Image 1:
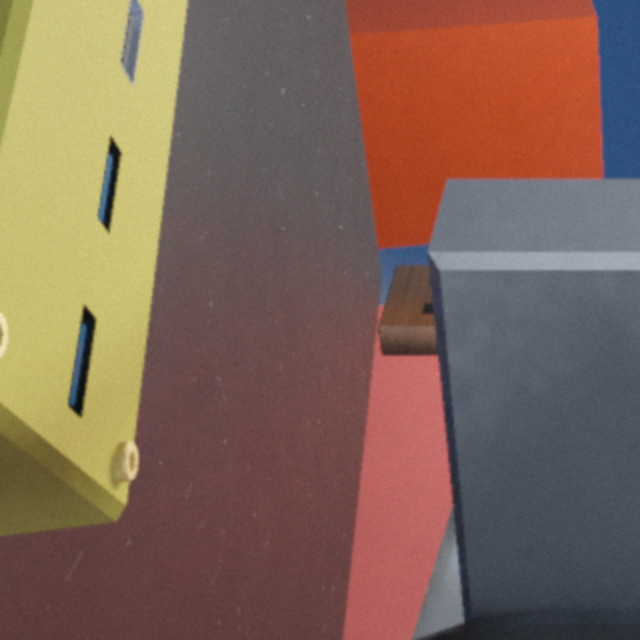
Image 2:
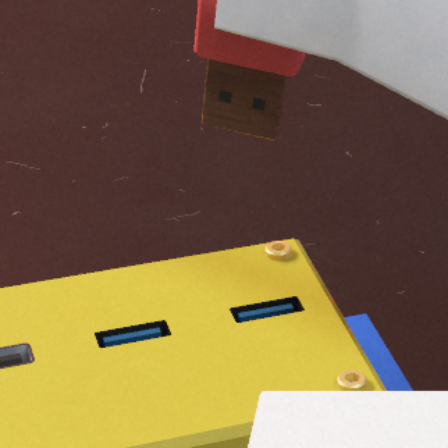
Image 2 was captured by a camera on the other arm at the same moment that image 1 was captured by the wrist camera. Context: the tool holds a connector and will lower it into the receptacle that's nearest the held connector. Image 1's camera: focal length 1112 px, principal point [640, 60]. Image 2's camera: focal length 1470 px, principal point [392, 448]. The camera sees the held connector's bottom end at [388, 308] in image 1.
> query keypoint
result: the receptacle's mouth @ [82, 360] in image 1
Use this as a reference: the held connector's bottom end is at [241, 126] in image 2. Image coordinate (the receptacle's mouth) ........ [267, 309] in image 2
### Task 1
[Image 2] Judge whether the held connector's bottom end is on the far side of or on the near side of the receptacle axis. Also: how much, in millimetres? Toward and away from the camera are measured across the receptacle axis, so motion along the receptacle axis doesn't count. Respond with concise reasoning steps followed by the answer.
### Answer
Image 2: leading end at [241, 126], receptacle at [267, 309]
Image 1: leading end at [388, 308], receptacle at [82, 360]
Let g be the gap along the axis, d the offset away from image 2's camera, and s the offset to the right in image 2
s ≈ -3.1 mm
In image 2 it looks 28.7 mm out along the axis: 0.82 g + 0.57 d = 28.7
In image 1 it looks -2.2 mm across the axis (down is positive): 0.62 d + 0.79 s = -2.2
Solving: g = 34.7 mm, d = 0.4 mm
Answer: 0.4 mm to the far side
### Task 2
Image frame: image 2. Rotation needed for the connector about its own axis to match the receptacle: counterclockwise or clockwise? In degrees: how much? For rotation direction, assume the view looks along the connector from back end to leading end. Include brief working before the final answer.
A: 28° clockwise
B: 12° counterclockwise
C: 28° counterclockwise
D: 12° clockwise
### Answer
Across its leading end, its midline runs from [203, 118] to [278, 135]
Matched to the receptacle, that would run from [204, 127] to [277, 126]
So it's rolled about 28° clockwise
Answer: C
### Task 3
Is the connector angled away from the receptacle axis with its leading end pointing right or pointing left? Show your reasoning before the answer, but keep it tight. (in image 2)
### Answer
Leading end at [241, 126]
10 mm back along its center line: [248, 68]
If it were straight, that would be at [238, 67]
The difference has a component of 9.4 px right
At about 6.57 px/mm, that's 9.4 / 6.57 = 1.4 mm
Its back end leans asin(1.4 / 10) = 8° that way, so its leading end points left
Answer: left
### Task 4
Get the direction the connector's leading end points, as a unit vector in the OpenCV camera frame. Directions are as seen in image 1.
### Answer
[-1.00, 0.00, -0.01]
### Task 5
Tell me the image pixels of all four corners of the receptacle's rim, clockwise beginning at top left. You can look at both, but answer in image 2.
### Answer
[229, 308], [297, 295], [305, 310], [236, 323]
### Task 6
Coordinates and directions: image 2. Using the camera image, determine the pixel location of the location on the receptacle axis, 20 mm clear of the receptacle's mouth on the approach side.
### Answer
[263, 208]
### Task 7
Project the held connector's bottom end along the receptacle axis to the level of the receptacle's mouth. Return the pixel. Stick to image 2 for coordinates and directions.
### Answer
[248, 308]
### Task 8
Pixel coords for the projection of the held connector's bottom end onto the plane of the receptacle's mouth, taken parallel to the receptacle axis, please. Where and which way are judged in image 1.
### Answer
[89, 340]
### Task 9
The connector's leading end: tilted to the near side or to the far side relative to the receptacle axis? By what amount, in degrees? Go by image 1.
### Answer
6° to the far side
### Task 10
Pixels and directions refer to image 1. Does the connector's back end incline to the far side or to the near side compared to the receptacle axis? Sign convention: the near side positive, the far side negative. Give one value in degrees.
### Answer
6
